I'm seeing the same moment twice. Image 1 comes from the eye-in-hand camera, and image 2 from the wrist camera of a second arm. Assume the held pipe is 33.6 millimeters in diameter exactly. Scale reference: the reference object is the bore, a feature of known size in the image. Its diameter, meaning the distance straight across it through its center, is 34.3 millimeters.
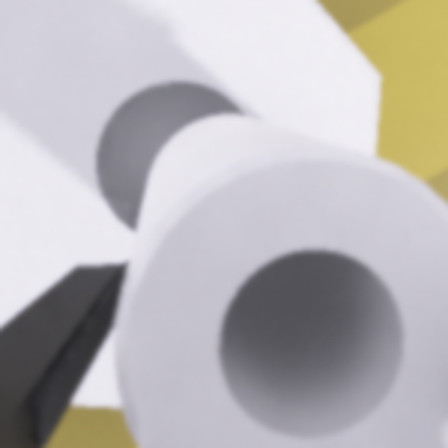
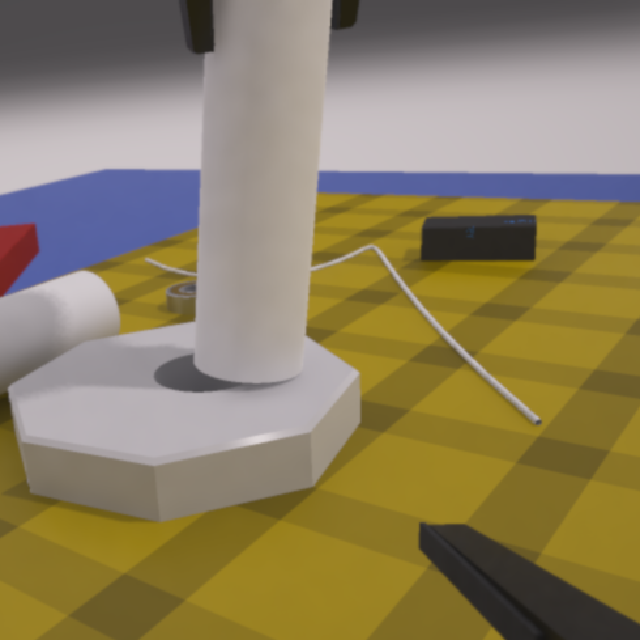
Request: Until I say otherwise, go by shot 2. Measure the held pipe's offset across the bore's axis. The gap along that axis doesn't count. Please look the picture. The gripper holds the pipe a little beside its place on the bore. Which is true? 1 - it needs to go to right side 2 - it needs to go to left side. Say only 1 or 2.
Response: 2

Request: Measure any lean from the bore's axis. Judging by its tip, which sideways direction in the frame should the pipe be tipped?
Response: Right

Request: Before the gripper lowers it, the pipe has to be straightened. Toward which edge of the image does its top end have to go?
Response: Left

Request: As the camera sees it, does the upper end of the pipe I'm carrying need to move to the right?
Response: No

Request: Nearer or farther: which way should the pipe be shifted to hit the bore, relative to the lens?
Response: Farther

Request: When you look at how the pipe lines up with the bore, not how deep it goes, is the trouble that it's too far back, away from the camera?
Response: No

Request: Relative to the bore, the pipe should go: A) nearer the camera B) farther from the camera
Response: B
